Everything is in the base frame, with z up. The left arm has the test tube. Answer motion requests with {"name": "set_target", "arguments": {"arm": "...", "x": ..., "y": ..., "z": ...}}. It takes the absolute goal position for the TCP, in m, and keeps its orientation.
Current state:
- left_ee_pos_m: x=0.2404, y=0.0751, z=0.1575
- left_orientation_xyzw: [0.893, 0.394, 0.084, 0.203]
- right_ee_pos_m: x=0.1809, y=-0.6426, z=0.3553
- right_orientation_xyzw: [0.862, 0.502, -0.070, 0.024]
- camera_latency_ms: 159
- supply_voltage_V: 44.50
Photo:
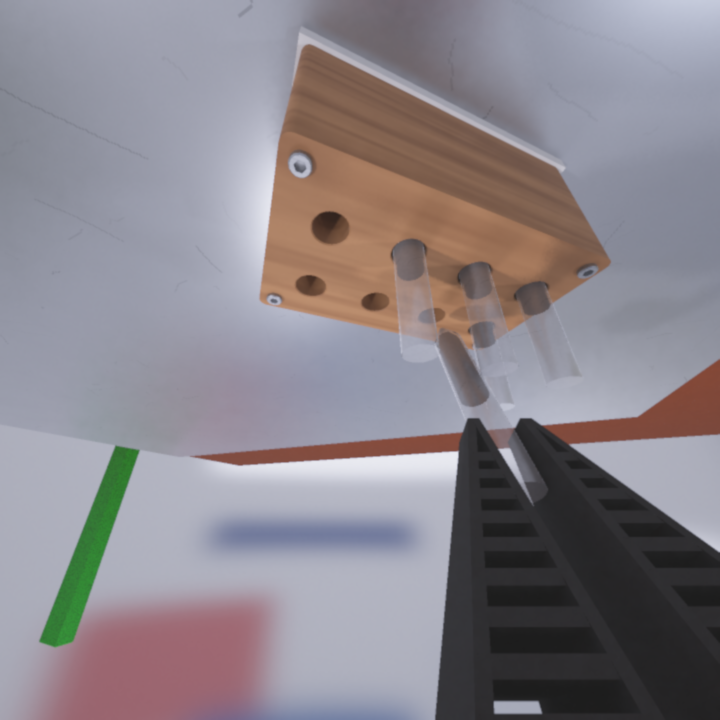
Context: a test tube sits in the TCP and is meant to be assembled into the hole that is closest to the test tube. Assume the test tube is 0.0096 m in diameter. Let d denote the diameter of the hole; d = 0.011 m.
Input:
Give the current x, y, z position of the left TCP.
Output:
x=0.2404, y=0.0751, z=0.1575

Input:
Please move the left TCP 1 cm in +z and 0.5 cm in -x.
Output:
{"name": "set_target", "arguments": {"arm": "left", "x": 0.2354, "y": 0.0751, "z": 0.1675}}
